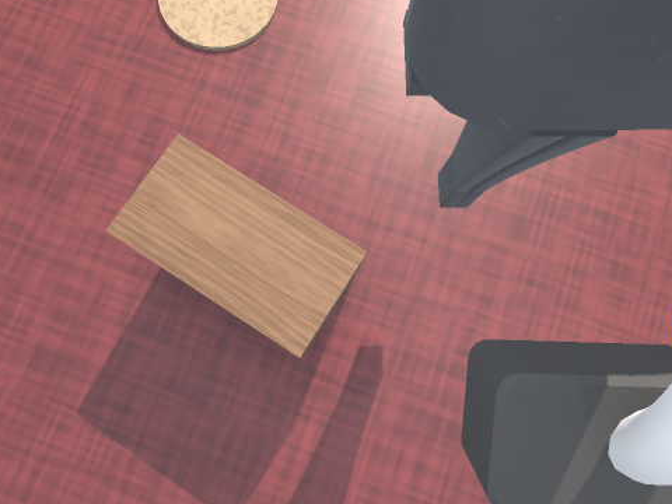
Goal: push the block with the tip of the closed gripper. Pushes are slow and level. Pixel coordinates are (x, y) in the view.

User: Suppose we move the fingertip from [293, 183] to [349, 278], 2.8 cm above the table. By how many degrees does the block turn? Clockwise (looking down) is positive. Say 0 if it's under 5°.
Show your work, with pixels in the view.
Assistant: In the view, it goes mostly down.
The center of mass is at [249, 257]. Projected to the push's height, it's at [253, 262].
The push's line passes right of the center of mass.
Pushing down, right of the center of mass, turns it clockwise.
Answer: 16
